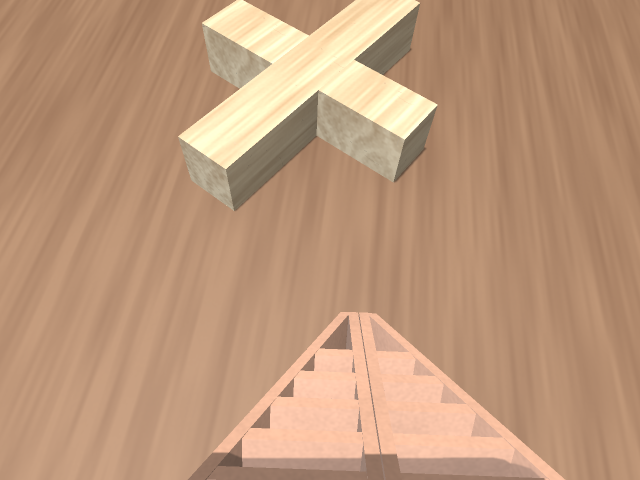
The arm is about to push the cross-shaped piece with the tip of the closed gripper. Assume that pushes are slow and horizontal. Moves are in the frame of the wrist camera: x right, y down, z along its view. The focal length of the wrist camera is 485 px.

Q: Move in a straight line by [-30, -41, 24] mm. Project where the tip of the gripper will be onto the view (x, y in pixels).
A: [232, 155]

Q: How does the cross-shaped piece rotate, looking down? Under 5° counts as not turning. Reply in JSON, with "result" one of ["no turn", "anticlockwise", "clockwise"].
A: {"result": "clockwise"}
